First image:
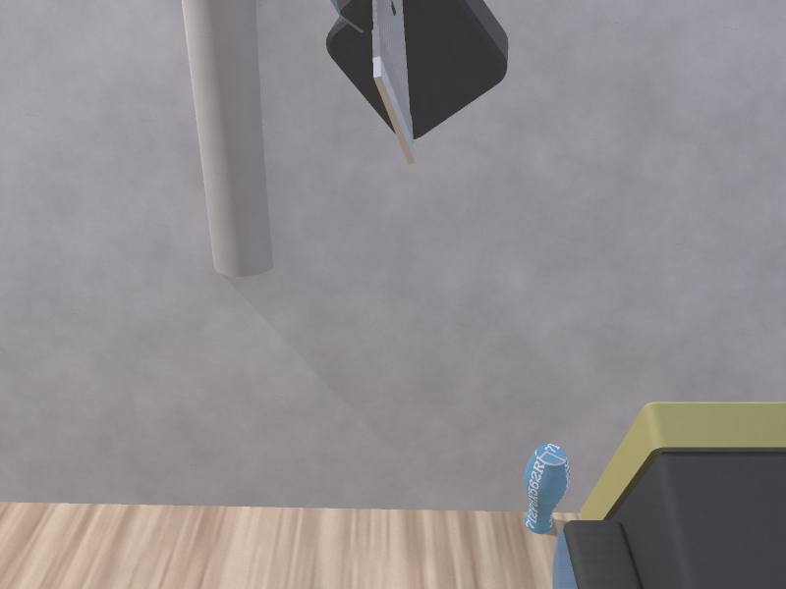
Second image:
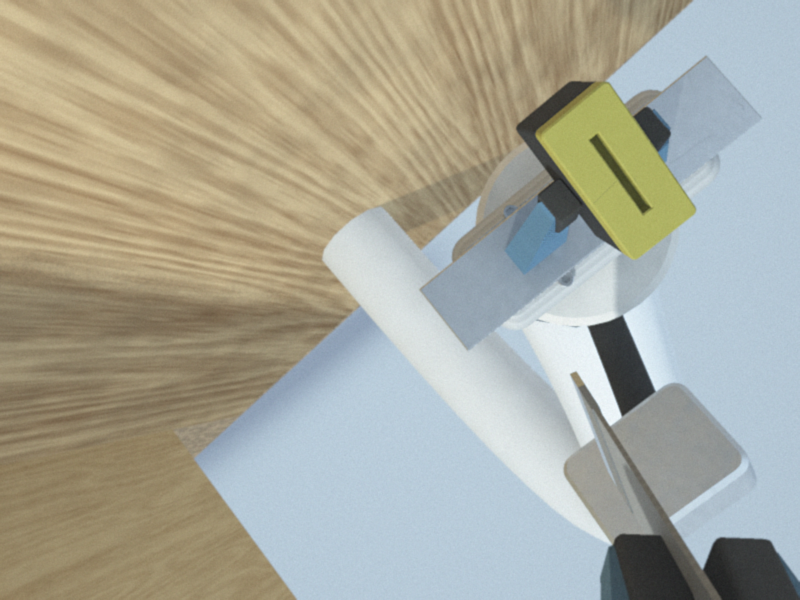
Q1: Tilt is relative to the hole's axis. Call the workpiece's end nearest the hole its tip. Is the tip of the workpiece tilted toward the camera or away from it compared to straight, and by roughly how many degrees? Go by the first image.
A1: Away from the camera, 4°
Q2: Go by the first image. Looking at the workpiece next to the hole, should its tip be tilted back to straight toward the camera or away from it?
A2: Its tip should be tilted back toward the camera.
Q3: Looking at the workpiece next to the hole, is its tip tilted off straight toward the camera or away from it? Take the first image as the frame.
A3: Its tip is tilted off away from the camera.
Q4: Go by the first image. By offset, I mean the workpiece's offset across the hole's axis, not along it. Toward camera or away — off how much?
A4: 17.0 mm toward the camera.
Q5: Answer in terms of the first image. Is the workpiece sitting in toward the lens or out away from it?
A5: in
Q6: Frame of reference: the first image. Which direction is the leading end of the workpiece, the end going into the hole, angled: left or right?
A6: right
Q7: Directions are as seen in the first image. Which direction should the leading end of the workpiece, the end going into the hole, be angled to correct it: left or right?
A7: left
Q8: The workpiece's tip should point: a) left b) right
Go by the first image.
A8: a
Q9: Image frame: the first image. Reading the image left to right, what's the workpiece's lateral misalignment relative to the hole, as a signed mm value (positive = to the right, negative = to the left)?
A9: -30.5 mm
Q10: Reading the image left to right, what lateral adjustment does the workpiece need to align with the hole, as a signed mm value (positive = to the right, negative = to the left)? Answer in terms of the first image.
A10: +30.5 mm
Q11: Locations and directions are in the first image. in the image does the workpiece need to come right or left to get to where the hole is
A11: right
